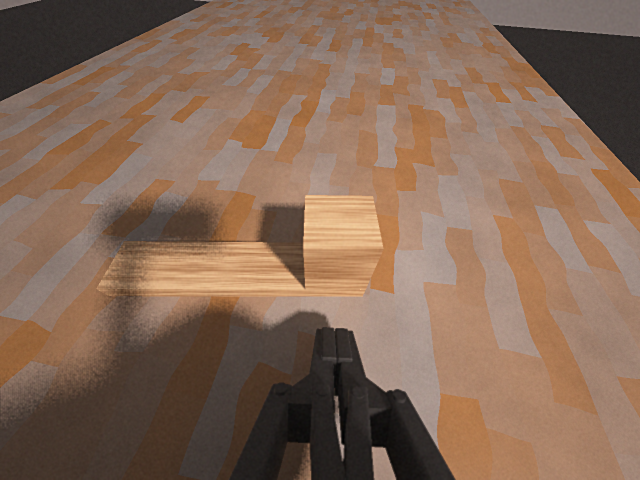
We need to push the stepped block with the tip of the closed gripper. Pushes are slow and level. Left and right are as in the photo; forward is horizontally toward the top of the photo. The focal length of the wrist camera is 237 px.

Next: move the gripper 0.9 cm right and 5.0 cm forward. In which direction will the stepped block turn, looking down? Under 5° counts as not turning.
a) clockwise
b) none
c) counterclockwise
c

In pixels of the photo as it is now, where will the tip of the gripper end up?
[343, 265]

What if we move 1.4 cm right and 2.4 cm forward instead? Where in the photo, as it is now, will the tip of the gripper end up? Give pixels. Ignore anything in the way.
[355, 302]
